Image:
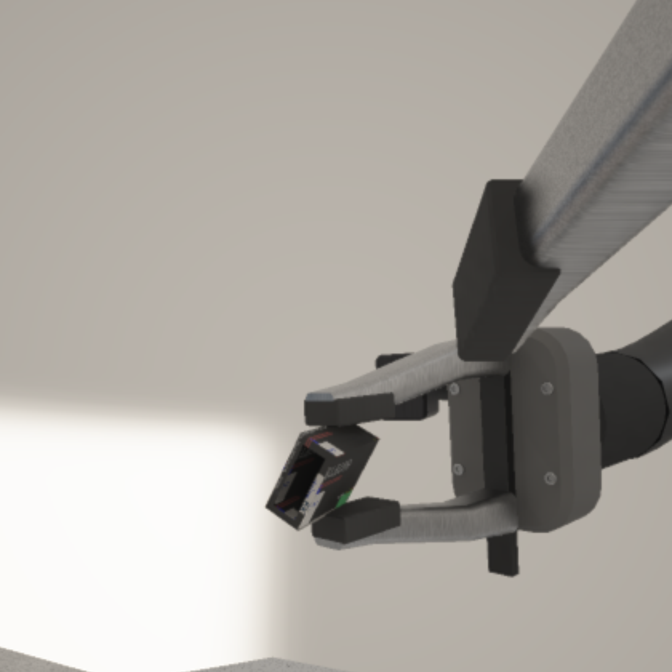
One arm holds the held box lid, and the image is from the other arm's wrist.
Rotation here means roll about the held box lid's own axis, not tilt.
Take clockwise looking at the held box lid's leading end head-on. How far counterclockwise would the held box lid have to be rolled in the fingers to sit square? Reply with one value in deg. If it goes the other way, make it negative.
32
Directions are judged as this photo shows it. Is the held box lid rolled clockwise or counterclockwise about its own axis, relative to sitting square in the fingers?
clockwise
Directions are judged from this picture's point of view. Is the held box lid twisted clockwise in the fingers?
yes
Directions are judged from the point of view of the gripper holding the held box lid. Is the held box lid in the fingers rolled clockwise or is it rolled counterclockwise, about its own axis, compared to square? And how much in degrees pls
counterclockwise, 32°
